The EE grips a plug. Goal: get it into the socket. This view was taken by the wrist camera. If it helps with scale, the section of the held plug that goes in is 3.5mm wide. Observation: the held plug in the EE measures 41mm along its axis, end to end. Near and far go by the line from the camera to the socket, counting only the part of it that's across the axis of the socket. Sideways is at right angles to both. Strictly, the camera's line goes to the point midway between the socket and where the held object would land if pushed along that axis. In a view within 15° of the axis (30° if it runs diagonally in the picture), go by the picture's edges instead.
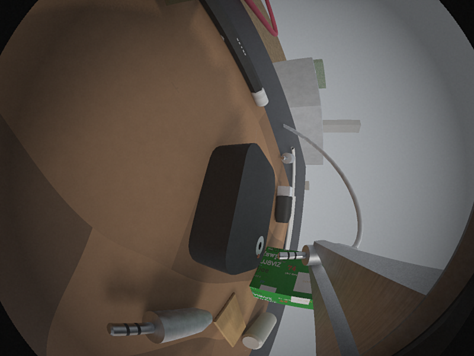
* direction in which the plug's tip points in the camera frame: [-1.00, -0.09, -0.01]
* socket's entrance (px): (259, 245)
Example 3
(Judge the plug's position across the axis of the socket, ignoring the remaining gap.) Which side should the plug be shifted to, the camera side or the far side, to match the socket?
The camera side, 7.9 mm.
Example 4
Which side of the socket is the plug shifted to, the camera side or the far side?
The far side, 7.9 mm.
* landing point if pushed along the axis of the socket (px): (263, 253)
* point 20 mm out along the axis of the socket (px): (304, 252)
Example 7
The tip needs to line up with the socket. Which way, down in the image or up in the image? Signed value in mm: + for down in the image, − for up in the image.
-3.1
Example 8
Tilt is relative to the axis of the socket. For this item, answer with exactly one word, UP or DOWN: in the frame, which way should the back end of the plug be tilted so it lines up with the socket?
DOWN
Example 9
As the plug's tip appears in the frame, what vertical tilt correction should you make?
Tip tilted up
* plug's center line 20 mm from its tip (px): (315, 254)
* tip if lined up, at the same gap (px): (275, 248)
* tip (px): (278, 255)
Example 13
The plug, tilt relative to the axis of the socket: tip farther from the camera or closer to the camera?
closer
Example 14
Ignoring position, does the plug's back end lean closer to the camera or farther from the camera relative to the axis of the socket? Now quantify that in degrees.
farther, 28 degrees
